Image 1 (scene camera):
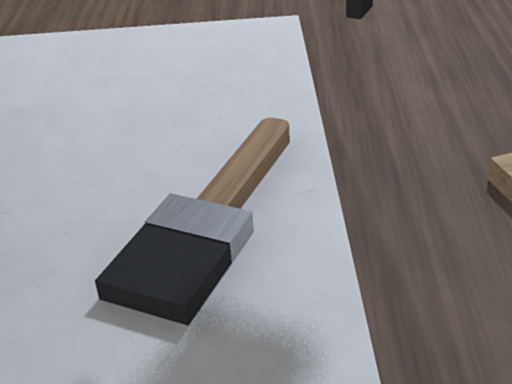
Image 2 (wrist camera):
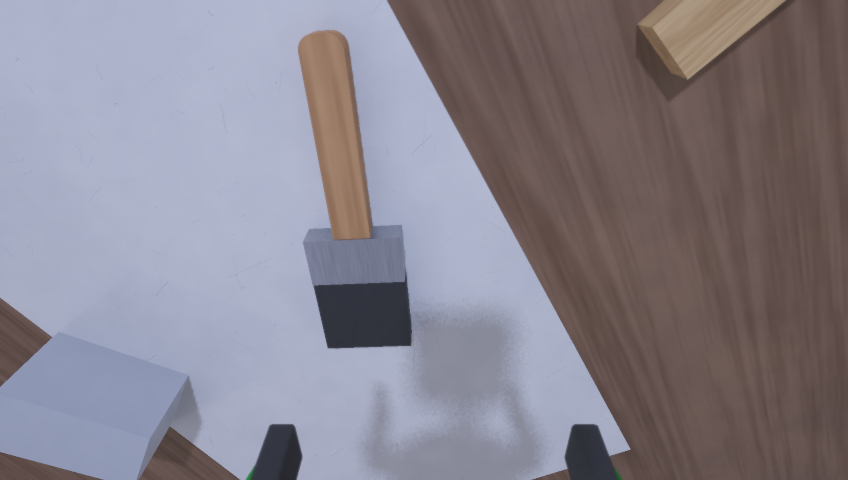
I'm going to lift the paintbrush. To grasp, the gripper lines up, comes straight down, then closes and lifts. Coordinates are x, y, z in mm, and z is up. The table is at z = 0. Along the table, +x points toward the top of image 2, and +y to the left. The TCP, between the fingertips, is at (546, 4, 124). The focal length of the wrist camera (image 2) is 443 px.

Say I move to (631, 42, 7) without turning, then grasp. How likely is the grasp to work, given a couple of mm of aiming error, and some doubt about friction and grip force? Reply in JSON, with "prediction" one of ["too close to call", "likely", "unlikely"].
{"prediction": "too close to call"}

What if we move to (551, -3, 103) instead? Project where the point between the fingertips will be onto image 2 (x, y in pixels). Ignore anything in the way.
(457, 364)

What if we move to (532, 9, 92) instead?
(419, 381)
